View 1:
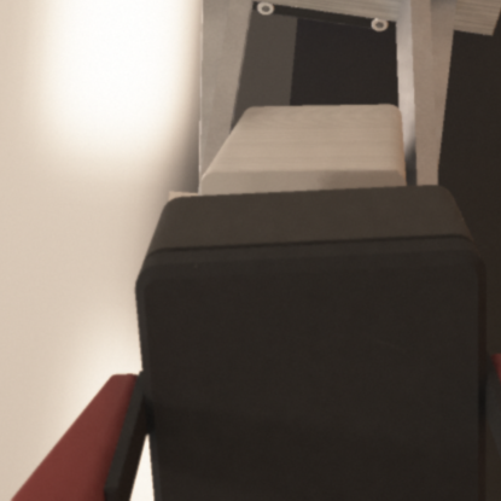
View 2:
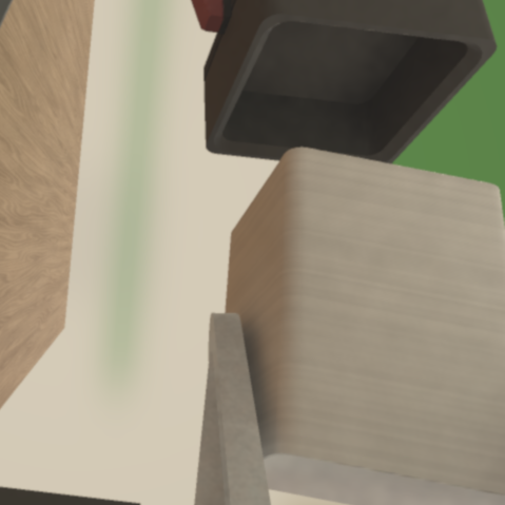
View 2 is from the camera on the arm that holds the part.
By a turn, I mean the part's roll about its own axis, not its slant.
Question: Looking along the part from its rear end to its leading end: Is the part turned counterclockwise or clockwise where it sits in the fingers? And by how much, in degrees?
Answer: clockwise, 10 degrees
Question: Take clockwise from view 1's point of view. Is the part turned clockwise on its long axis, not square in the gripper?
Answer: no
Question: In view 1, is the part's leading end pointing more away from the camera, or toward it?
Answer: toward
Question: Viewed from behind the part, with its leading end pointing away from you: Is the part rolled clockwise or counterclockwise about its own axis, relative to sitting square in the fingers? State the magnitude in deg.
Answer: clockwise, 10 degrees
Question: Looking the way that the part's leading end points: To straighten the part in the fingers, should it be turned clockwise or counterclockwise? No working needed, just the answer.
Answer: counterclockwise
